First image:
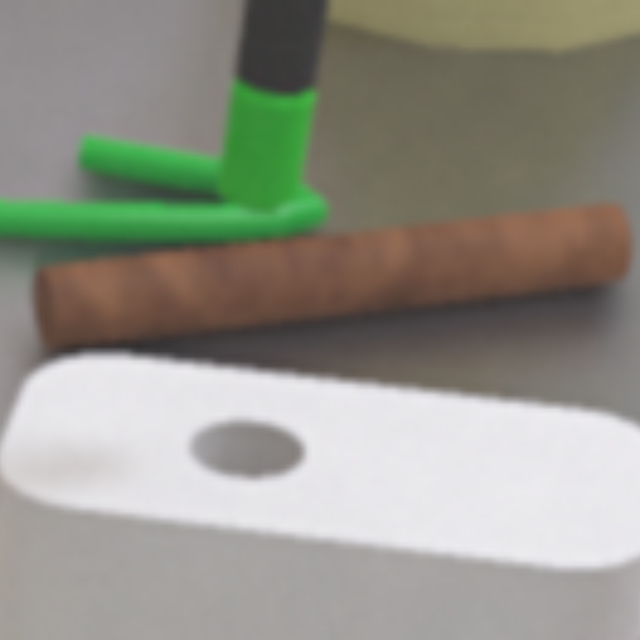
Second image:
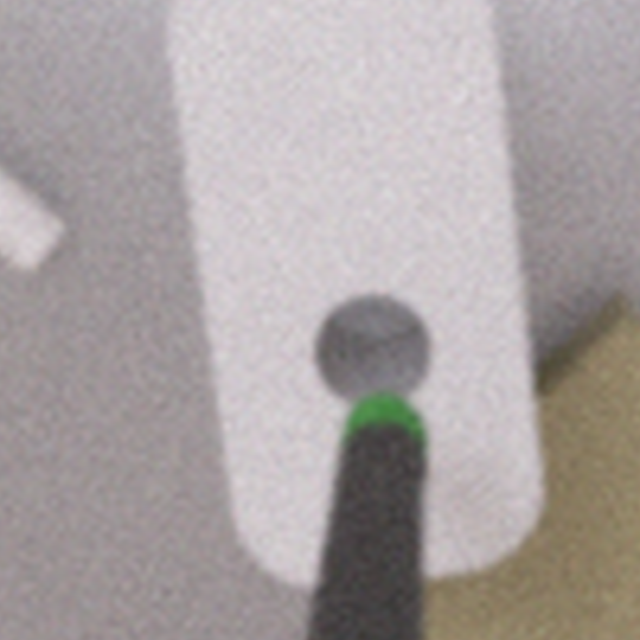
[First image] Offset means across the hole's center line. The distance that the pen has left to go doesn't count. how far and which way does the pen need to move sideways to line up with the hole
0.7 mm right
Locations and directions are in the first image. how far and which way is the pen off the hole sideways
0.7 mm left
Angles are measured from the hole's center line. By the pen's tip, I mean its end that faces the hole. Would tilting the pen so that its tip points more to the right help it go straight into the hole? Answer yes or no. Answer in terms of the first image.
yes
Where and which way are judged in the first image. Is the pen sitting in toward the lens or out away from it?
in
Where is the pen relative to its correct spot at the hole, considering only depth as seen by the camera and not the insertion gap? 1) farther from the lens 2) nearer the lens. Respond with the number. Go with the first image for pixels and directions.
2
